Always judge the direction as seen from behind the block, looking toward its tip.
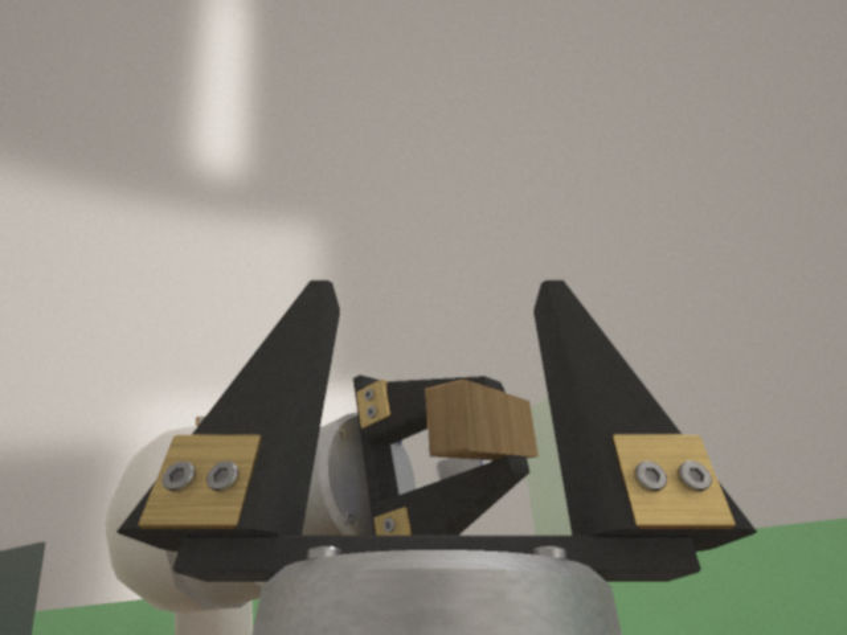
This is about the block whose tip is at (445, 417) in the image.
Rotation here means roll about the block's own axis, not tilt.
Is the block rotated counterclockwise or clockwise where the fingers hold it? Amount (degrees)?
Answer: 11° counterclockwise
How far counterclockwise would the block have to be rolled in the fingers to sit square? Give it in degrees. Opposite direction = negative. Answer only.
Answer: -11
